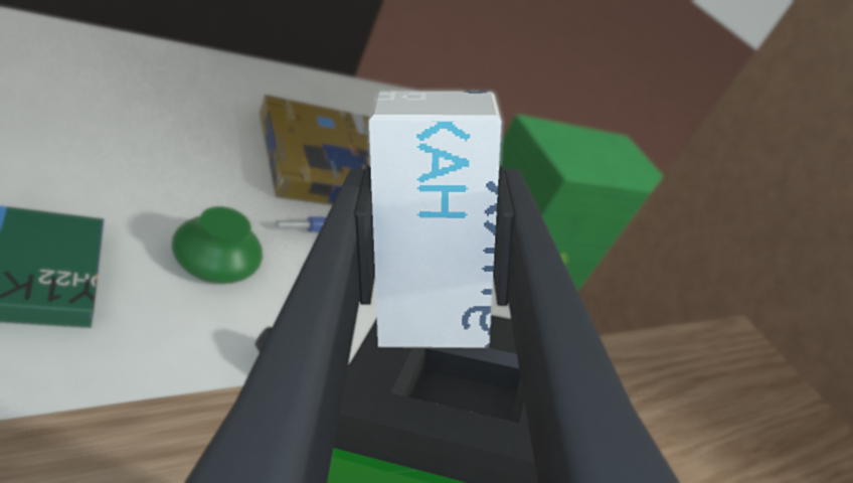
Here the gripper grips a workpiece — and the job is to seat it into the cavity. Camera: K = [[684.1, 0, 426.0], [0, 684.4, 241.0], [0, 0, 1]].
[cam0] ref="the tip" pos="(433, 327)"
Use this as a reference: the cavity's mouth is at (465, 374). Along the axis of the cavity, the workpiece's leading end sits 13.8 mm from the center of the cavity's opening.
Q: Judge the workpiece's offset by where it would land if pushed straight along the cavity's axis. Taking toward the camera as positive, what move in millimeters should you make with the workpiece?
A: -2.9 mm
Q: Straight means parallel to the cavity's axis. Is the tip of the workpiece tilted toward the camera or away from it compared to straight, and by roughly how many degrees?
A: Toward the camera, 2°
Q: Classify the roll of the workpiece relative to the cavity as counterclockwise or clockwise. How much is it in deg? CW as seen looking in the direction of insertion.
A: counterclockwise, 16°
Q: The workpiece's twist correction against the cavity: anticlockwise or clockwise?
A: The twist correction is clockwise.
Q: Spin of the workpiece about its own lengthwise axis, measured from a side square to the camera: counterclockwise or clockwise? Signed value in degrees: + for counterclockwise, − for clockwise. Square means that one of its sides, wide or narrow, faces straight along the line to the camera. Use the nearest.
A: 0
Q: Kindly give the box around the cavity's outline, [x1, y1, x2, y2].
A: [403, 340, 523, 413]
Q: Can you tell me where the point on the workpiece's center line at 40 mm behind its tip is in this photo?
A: (435, 123)
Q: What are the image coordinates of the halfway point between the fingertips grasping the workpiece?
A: (434, 208)
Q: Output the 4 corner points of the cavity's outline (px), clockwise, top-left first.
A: (425, 340), (523, 361), (510, 413), (403, 388)
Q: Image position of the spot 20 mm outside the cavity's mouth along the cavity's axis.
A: (472, 293)
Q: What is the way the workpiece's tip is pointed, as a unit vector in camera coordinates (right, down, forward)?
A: [0.00, 0.88, 0.48]
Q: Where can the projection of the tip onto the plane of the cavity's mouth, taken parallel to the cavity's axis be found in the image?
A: (431, 382)
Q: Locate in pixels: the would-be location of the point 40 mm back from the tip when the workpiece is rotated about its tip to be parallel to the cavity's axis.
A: (443, 126)
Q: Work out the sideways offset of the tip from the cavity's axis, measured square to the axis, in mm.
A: 7.4 mm
